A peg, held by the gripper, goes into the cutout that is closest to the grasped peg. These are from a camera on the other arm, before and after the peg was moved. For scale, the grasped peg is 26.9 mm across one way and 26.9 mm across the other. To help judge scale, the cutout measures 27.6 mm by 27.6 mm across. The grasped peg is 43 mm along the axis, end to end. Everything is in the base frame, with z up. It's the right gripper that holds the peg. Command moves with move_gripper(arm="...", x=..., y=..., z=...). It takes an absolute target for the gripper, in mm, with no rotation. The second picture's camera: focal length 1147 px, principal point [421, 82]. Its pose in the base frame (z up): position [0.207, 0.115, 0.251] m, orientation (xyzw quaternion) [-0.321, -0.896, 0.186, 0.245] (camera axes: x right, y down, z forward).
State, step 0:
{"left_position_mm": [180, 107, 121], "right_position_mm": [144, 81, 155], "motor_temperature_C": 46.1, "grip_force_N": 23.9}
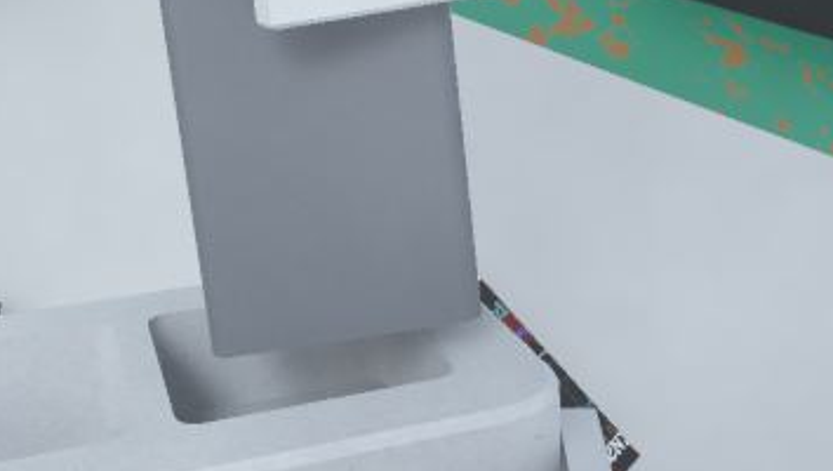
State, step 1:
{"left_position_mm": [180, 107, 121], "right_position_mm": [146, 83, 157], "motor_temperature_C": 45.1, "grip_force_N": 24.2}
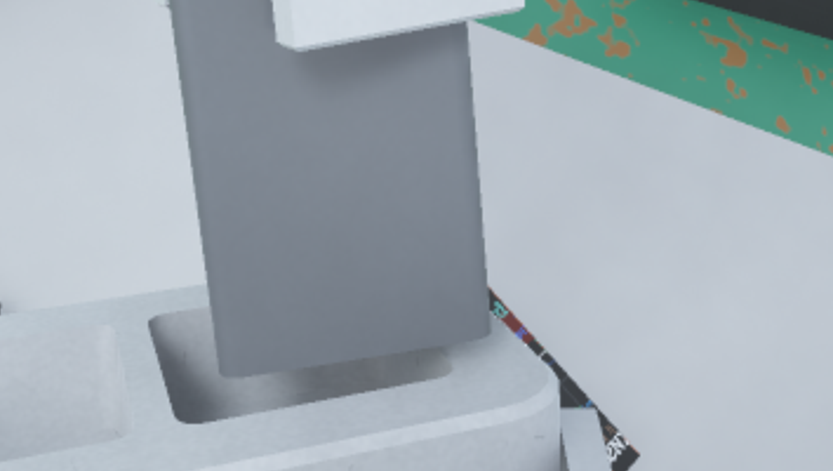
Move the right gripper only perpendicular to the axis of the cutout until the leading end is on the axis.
move_gripper(arm="right", x=151, y=80, z=157)
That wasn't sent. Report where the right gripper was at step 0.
[144, 81, 155]
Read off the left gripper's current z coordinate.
121
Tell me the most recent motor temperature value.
45.1 C
